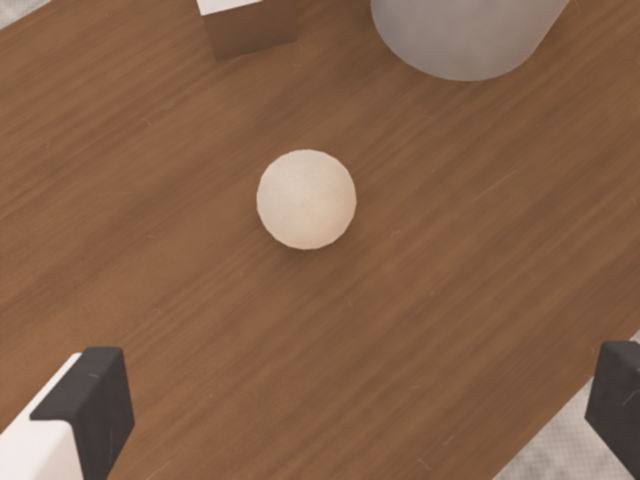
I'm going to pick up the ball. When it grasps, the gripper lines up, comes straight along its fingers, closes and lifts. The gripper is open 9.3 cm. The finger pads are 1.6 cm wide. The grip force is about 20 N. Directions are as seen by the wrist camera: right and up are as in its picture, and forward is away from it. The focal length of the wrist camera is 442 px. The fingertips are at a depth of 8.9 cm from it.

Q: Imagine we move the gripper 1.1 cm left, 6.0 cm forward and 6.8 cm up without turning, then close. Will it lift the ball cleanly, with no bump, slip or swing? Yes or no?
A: No
